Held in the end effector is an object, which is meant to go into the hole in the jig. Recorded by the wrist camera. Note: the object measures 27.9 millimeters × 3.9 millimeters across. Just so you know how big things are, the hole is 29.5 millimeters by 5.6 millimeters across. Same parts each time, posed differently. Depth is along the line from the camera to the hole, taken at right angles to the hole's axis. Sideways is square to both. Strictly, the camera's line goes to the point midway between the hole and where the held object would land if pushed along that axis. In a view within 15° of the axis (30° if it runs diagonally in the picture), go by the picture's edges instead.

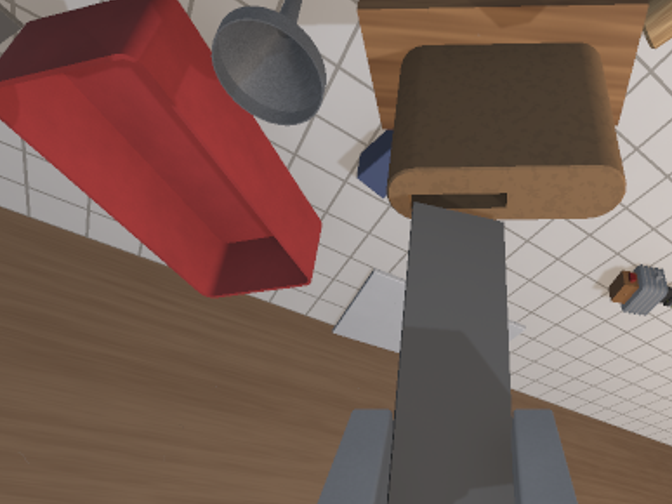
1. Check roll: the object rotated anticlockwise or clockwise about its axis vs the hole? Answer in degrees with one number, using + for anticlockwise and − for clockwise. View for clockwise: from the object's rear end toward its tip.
-17
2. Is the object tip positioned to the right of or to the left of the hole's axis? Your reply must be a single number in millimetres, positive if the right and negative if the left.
0.3
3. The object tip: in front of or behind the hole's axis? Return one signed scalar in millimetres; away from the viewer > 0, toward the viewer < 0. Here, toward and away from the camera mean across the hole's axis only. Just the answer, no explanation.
2.5

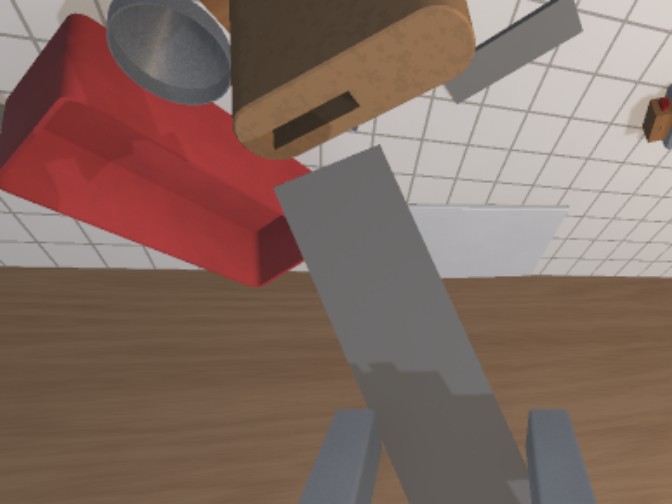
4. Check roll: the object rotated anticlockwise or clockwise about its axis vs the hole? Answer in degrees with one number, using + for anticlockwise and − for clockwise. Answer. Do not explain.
-19
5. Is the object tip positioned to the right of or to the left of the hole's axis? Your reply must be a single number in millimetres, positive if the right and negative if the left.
3.8
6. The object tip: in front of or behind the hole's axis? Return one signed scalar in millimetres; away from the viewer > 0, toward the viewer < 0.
-8.6

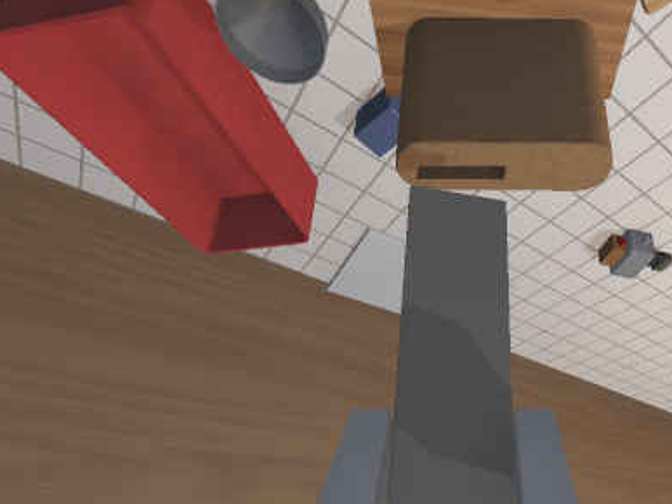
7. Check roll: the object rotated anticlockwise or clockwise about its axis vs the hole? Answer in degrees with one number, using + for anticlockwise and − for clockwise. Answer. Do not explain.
-12
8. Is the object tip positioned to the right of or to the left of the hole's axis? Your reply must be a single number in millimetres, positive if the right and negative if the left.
-0.6
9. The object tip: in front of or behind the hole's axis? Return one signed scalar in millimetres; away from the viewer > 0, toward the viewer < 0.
-12.6

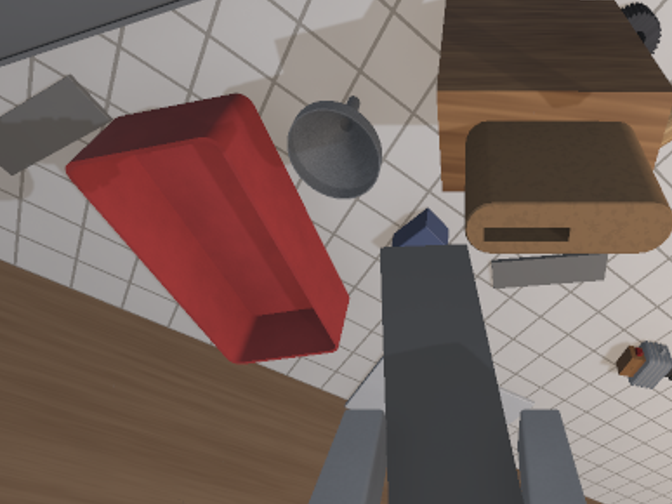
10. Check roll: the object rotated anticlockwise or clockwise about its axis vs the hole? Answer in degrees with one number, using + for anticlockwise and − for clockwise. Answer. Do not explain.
-3
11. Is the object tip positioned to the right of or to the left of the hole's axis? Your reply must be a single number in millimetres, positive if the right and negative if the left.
-34.3
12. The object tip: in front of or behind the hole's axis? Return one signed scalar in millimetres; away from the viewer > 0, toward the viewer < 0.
-2.2

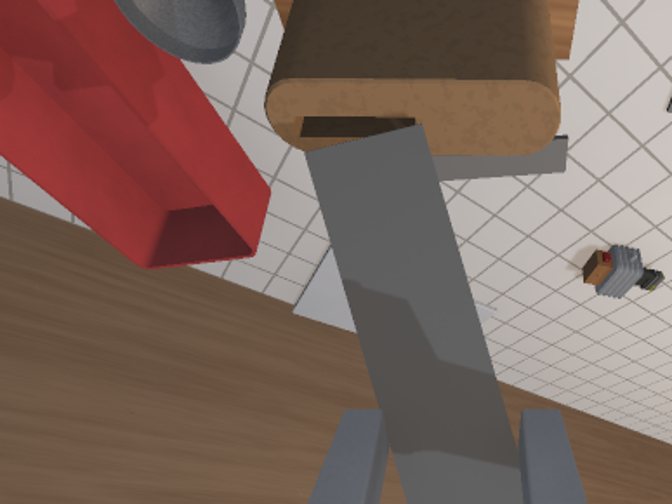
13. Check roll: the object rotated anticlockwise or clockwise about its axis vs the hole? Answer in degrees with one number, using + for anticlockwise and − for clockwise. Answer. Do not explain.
0
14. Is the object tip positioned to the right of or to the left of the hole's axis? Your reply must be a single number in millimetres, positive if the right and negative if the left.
2.4
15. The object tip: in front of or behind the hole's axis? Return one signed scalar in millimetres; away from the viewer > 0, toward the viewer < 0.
-3.2

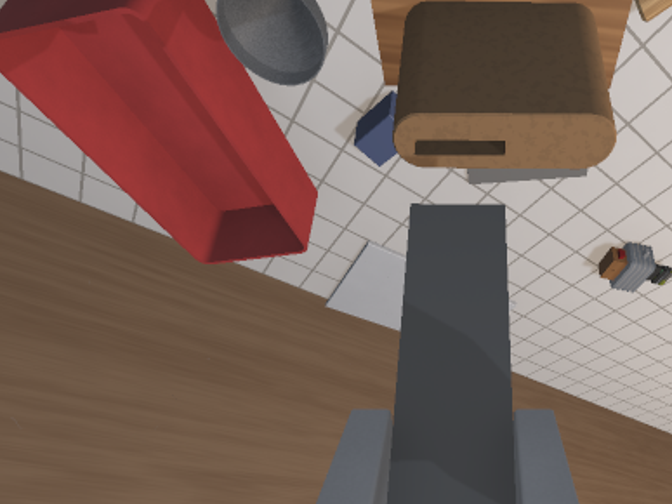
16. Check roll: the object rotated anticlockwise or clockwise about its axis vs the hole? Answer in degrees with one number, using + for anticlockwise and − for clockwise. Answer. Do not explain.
0
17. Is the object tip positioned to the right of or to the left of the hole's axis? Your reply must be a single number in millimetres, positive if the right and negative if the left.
0.0
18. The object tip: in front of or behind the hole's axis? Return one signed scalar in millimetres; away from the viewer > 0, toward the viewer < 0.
0.0

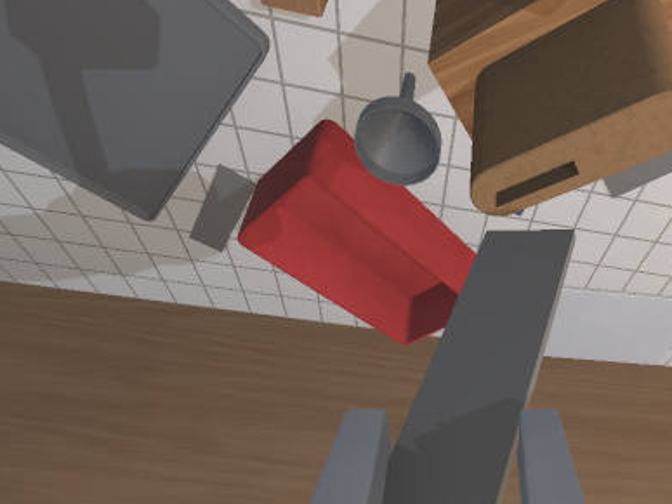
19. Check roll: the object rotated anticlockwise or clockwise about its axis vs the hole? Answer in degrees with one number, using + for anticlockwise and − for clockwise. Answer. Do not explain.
-13
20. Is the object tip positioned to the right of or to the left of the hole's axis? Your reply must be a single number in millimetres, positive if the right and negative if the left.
-1.3
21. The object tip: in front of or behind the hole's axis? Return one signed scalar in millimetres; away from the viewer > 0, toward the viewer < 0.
1.8
